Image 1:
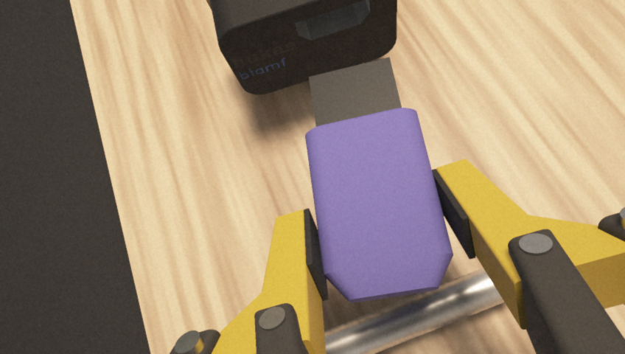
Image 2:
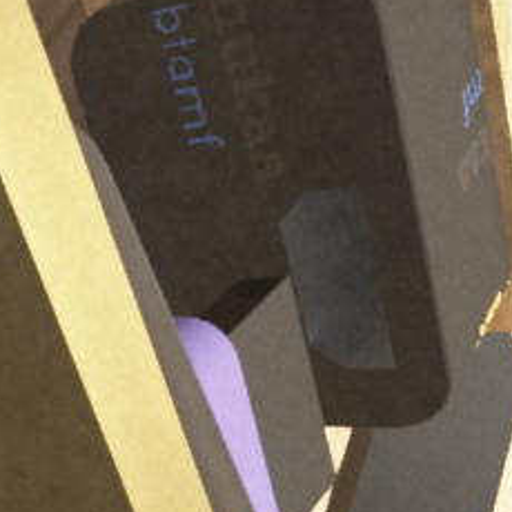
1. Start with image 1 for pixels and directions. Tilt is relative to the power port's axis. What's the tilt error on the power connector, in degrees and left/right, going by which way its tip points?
7° right
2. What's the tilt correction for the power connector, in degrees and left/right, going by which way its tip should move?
7° left
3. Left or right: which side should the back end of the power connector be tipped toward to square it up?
Right
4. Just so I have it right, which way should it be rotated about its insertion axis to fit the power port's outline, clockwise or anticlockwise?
Clockwise
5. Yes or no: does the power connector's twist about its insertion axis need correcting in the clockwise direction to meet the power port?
Yes
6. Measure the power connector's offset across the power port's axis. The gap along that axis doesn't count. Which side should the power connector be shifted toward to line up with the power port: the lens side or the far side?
the far side
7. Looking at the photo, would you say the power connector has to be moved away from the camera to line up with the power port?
Yes
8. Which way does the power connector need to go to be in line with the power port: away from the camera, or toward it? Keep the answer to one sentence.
It needs to go away from the camera.
